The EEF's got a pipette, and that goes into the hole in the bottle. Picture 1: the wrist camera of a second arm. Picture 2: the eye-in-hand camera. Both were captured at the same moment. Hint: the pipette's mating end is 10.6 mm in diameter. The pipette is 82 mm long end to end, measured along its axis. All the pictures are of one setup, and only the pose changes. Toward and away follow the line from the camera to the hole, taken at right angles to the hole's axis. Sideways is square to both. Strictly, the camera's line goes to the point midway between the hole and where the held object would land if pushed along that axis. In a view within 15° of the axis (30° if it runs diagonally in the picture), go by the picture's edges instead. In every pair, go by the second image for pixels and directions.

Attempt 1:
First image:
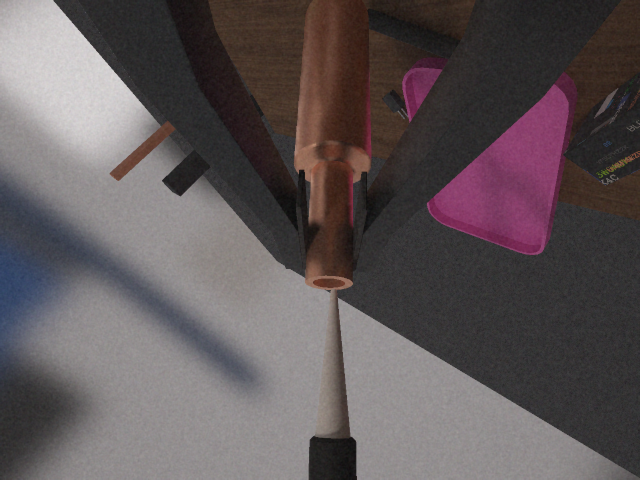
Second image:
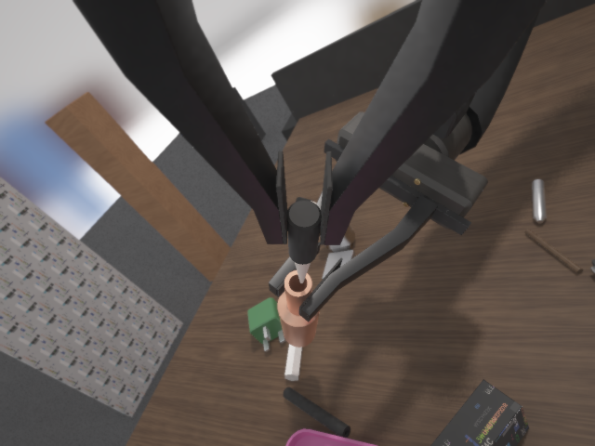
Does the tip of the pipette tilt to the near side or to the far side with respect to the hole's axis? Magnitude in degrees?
Far side, 1 deg

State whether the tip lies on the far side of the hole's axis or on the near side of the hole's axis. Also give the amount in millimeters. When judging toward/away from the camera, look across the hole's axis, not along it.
Near side, 0.1 mm
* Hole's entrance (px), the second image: (298, 283)

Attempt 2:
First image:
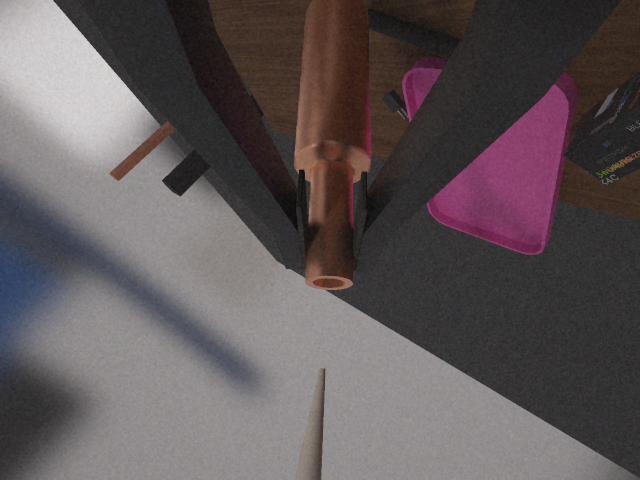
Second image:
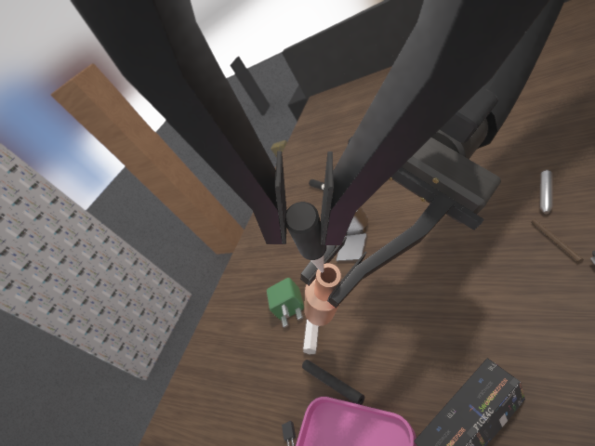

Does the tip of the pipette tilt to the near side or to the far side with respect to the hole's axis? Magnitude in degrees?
Far side, 4 deg

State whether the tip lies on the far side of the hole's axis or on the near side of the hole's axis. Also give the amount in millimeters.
Near side, 6.3 mm
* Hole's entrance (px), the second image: (328, 275)

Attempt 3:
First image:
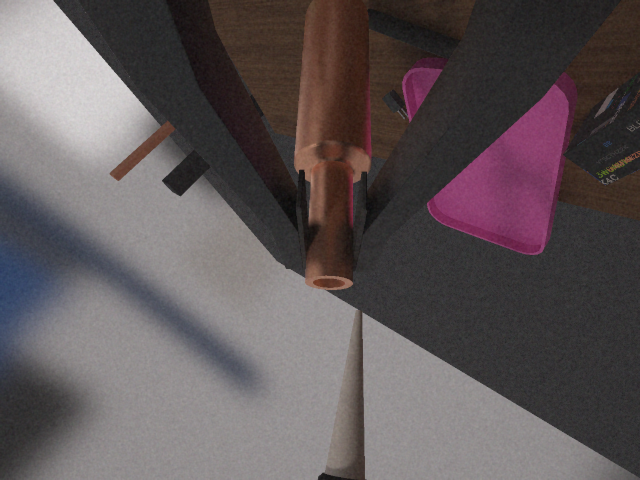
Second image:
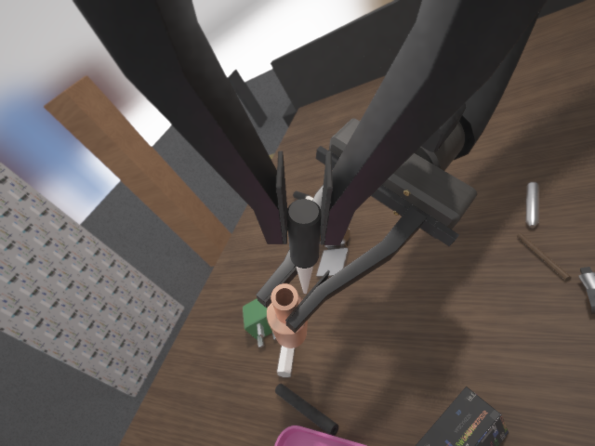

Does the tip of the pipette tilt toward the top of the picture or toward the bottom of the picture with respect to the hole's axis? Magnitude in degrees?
Down, 7 deg

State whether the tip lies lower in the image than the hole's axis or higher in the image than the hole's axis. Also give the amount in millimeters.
Lower, 0.1 mm
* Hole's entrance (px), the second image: (284, 296)

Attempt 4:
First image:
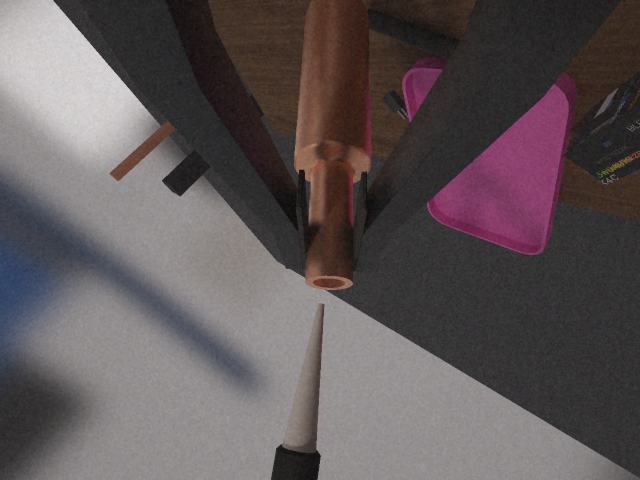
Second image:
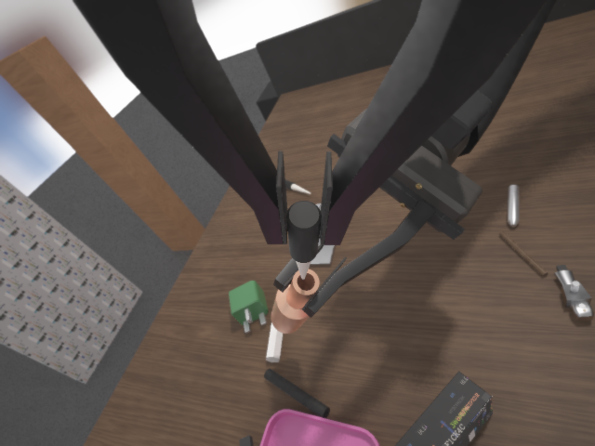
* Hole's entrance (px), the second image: (306, 281)
